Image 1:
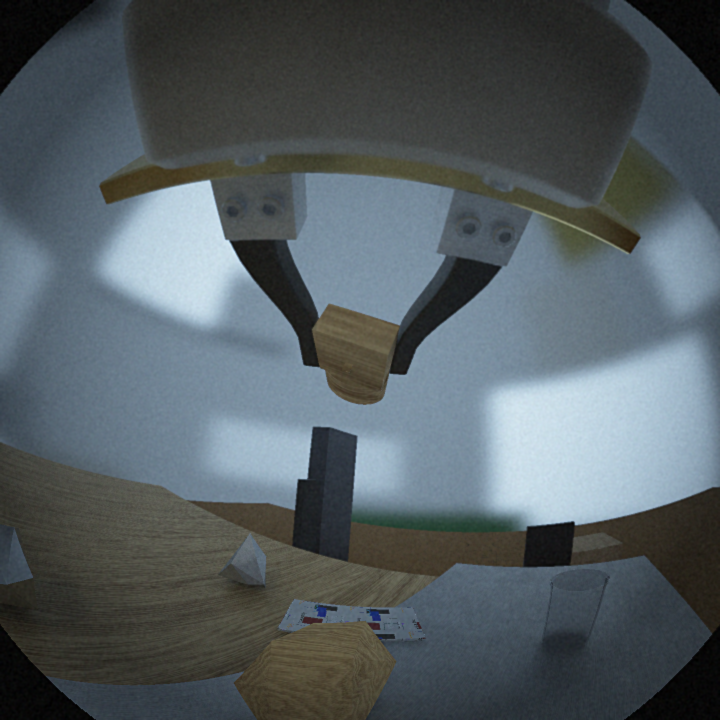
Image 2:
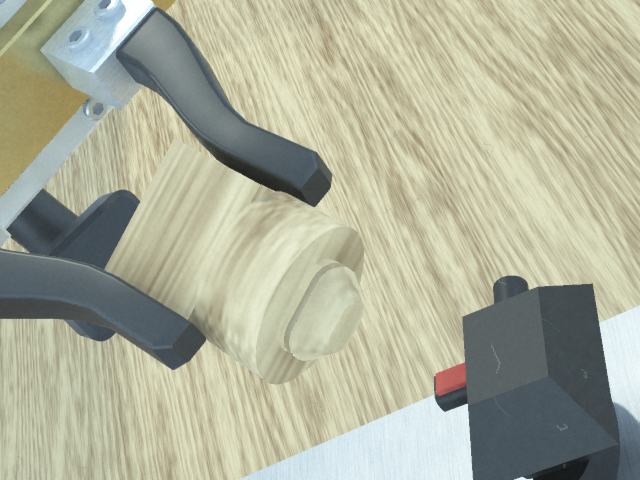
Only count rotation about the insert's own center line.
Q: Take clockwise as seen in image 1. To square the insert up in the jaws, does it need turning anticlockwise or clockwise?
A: Anticlockwise
